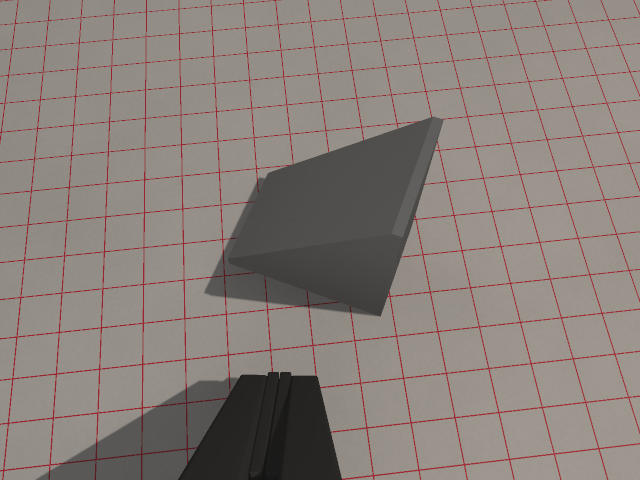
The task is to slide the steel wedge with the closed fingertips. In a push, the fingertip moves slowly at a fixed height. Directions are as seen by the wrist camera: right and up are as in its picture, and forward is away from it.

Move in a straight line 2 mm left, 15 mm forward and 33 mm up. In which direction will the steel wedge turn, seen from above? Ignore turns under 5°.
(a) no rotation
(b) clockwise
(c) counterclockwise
b

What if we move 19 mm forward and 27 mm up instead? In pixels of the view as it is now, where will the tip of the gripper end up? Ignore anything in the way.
[285, 271]
